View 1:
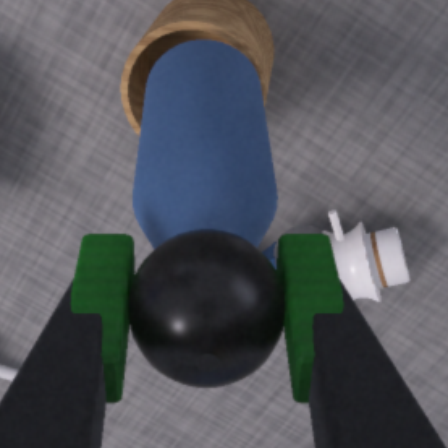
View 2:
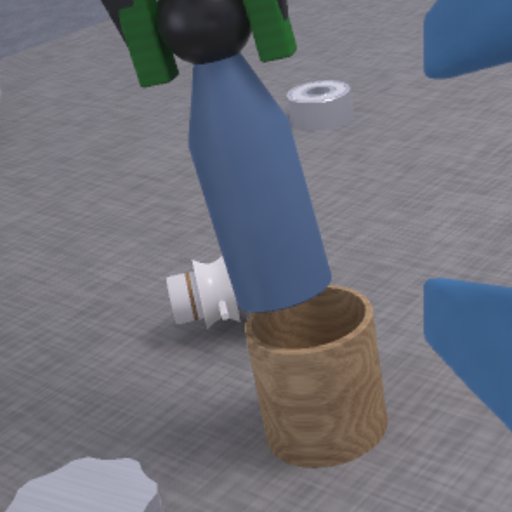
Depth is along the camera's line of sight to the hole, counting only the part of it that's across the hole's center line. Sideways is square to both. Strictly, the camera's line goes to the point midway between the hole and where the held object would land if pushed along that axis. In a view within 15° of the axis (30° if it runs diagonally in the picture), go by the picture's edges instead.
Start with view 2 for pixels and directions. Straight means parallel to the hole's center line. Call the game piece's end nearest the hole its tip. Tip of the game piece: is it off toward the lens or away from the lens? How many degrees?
Toward the lens, 8°
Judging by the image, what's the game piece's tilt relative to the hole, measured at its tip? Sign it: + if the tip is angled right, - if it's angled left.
6°
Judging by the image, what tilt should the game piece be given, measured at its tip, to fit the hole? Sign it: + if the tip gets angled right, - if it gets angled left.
-6°
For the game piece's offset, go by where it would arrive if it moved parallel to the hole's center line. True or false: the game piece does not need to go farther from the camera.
False
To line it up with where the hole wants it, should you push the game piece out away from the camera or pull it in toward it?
Push out
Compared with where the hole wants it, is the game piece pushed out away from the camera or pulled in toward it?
Pulled in
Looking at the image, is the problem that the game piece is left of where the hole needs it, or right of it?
It's left of it.
